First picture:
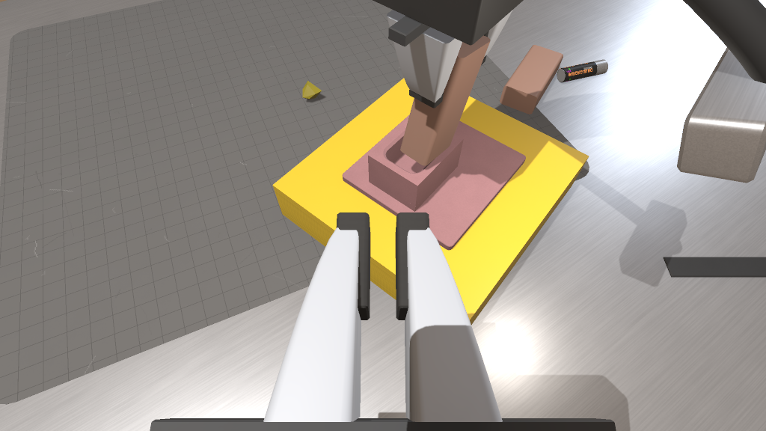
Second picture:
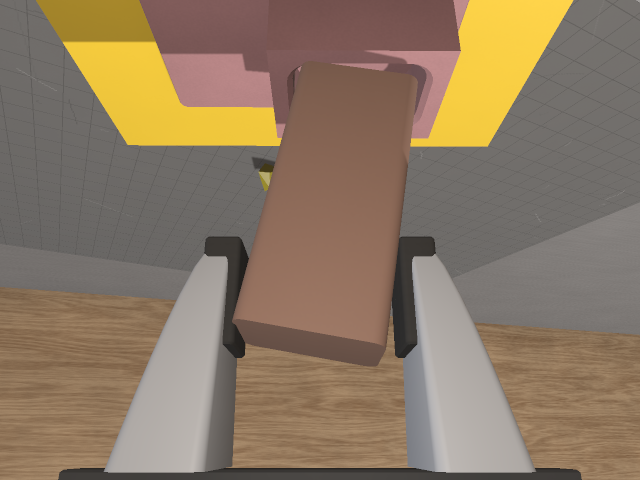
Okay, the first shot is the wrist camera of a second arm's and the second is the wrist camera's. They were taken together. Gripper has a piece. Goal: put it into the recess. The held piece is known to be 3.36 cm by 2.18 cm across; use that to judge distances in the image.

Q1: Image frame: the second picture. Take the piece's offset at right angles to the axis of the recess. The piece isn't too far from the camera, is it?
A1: No, it isn't.

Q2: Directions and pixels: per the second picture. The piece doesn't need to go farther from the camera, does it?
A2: Yes, it does.

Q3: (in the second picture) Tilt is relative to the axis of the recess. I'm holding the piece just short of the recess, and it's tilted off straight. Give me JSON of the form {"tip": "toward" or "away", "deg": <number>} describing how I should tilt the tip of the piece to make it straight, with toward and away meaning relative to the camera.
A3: {"tip": "toward", "deg": 5}

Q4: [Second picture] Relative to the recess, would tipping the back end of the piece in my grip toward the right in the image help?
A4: Yes
